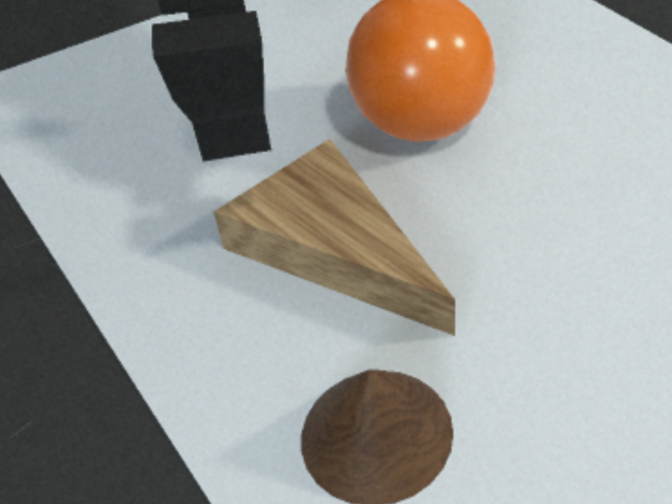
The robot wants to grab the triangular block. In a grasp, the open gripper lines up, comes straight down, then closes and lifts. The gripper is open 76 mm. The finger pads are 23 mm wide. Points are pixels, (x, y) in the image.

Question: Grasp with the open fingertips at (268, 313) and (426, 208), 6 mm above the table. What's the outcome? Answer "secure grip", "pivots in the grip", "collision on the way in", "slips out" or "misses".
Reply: secure grip
